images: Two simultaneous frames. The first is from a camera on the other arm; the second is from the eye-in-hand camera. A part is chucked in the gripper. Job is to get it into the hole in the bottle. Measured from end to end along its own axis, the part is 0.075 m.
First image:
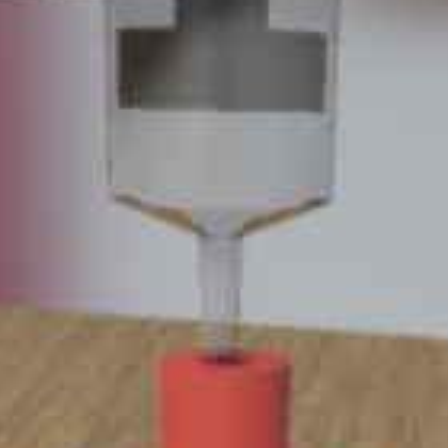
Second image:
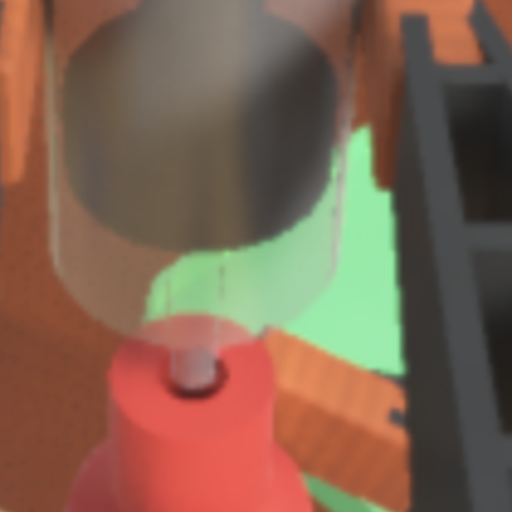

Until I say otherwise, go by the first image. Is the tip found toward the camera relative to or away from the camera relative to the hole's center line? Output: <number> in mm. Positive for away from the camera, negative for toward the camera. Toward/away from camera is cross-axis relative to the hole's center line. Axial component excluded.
-0.1
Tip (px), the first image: (220, 350)
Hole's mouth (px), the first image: (225, 360)
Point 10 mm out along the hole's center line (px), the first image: (226, 245)
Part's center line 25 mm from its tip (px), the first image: (221, 47)
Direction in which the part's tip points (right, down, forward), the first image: [-0.02, 0.94, 0.33]
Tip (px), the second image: (192, 371)
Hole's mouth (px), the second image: (193, 374)
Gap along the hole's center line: 0.9 mm
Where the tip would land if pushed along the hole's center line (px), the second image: (192, 379)
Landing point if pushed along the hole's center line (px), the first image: (220, 360)
